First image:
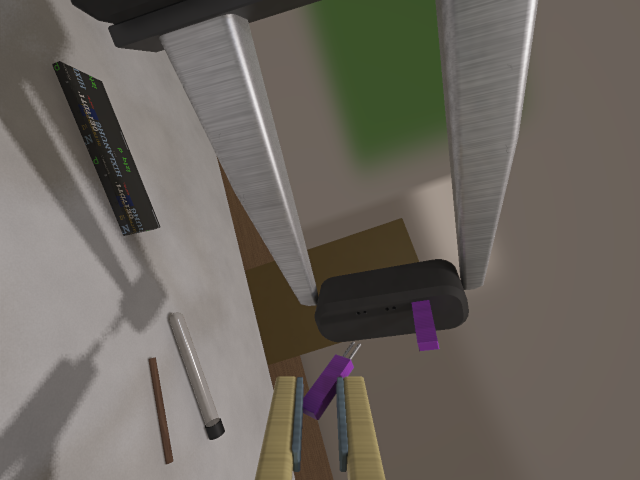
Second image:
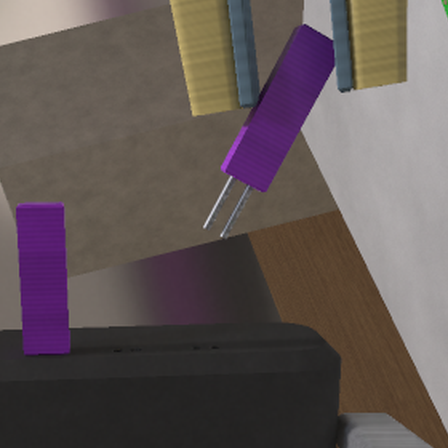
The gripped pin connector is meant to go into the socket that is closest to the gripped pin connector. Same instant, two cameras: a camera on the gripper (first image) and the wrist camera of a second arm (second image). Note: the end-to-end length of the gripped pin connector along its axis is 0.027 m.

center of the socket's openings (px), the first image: (361, 312)
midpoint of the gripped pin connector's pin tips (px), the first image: (356, 343)
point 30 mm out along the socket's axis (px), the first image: (358, 380)
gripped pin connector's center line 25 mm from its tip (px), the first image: (313, 405)
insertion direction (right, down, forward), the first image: [0.14, -0.49, 0.86]
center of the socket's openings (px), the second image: (205, 347)
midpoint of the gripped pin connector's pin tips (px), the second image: (214, 233)
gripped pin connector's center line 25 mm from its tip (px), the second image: (310, 54)
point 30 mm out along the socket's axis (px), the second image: (207, 121)
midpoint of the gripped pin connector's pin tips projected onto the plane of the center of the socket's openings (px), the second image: (213, 348)
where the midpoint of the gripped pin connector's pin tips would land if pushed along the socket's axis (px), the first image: (358, 311)
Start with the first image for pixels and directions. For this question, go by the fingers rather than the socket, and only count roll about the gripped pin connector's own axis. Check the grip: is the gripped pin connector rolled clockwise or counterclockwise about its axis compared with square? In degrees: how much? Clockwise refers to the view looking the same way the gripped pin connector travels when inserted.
Can't tell exactly from this view: somewhere between 4 deg counterclockwise and 36 deg counterclockwise. A closer look or another angle would help.
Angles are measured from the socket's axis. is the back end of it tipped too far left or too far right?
left
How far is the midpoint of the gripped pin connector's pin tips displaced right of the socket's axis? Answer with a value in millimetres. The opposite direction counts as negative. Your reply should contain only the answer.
-1.1
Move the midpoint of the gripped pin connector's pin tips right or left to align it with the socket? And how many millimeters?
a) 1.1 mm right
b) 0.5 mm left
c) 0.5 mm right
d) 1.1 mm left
a
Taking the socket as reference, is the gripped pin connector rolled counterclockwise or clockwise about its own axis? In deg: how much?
Can't tell exactly from this view: somewhere between 22 deg clockwise and 11 deg counterclockwise. I'd look again from closer, or from another side.
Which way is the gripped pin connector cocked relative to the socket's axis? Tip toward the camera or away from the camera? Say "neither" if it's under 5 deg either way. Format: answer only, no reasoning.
toward
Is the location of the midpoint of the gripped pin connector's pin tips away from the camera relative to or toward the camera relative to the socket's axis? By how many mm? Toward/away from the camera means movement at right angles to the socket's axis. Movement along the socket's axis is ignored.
toward, 0.3 mm
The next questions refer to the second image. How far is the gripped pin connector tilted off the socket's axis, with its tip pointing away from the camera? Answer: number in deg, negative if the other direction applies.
-5
